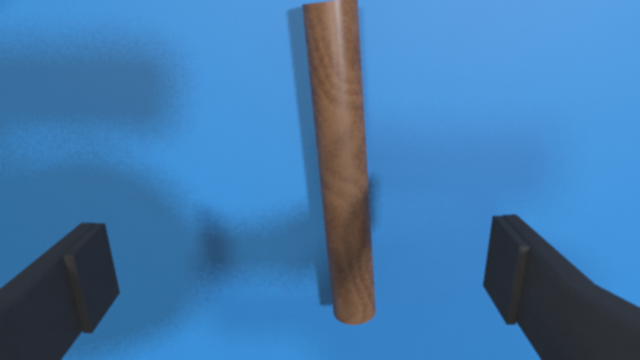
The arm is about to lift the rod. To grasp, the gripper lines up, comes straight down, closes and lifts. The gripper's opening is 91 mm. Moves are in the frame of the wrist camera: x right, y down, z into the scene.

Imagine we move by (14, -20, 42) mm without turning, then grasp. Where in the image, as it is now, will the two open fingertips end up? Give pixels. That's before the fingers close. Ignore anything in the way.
(213, 178) and (480, 173)

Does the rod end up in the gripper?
Yes.
